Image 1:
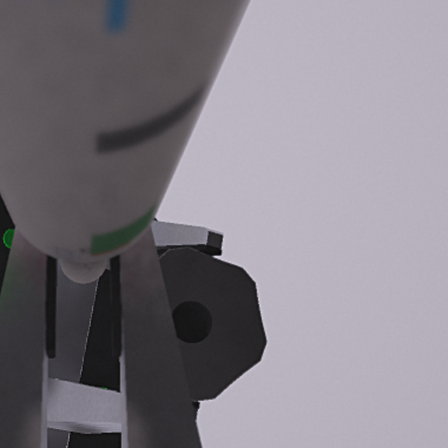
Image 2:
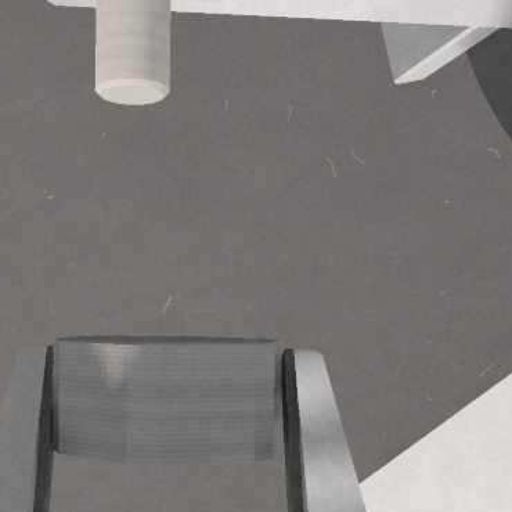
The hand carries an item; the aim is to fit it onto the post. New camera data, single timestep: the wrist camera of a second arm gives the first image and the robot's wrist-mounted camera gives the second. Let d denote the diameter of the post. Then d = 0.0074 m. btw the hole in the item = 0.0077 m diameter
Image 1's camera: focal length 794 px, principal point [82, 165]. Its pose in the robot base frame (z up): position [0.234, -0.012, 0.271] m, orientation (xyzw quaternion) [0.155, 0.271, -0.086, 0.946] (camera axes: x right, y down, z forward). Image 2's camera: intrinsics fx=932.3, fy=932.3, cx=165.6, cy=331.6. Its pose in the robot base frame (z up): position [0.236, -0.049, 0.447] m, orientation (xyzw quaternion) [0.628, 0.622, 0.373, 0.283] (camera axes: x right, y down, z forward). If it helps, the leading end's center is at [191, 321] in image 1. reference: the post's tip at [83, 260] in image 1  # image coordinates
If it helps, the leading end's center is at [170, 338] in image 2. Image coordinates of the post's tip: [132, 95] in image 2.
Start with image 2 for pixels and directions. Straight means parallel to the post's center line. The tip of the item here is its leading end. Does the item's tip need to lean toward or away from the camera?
It needs to lean away from the camera.
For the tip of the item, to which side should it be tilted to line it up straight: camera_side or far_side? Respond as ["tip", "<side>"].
["tip", "far_side"]
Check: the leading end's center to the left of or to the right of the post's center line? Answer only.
Right
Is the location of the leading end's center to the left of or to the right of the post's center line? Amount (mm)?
Right, 4.5 mm
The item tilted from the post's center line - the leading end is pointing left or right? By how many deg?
0°
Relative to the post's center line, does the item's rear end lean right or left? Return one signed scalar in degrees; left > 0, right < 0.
0
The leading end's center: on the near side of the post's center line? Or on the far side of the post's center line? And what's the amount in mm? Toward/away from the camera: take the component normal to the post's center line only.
Far side, 20.8 mm
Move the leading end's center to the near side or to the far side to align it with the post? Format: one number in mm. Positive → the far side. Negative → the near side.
-20.8
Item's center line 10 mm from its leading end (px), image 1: [187, 326]
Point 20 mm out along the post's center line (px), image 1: [83, 276]
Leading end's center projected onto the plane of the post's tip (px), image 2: [173, 146]
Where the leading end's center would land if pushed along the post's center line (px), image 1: [210, 311]
